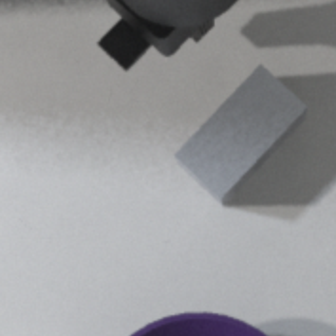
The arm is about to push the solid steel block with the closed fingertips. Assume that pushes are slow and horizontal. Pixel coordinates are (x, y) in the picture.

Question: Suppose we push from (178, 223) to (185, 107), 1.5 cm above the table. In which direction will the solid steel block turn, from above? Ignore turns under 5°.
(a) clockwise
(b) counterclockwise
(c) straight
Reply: a
